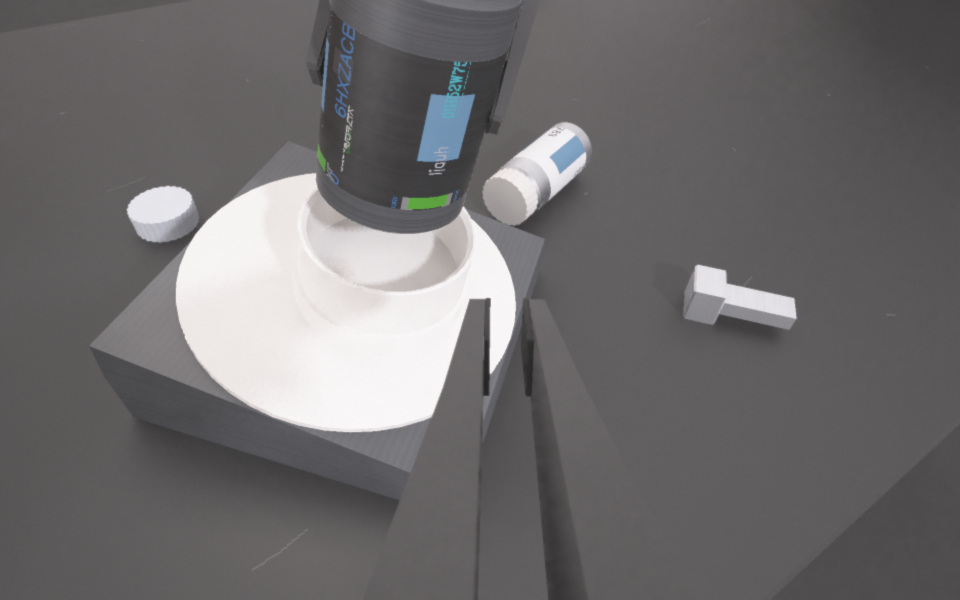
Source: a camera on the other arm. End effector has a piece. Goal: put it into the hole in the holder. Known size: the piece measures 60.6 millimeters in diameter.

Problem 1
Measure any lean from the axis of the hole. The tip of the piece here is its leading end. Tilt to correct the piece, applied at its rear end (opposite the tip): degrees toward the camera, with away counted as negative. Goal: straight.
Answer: 6°

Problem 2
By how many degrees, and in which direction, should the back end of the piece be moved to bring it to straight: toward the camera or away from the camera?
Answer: 6°, toward the camera

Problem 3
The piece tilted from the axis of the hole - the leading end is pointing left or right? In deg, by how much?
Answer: Left, 2°

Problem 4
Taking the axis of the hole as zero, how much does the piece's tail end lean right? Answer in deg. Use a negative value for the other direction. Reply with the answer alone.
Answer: 2

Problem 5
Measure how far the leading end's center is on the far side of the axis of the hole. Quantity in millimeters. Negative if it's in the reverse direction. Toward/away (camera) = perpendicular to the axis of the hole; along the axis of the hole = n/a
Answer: 6.6

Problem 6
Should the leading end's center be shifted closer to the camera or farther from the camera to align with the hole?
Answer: Closer
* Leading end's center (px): [391, 189]
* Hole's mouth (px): [390, 226]
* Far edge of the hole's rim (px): [397, 175]
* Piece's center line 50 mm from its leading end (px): [412, 75]
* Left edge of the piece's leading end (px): [321, 175]
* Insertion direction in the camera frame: [-0.22, 0.63, 0.74]
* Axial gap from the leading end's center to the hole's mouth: 14.2 mm
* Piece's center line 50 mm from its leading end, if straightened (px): [406, 81]
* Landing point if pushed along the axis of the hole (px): [387, 214]
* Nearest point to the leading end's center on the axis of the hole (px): [394, 201]
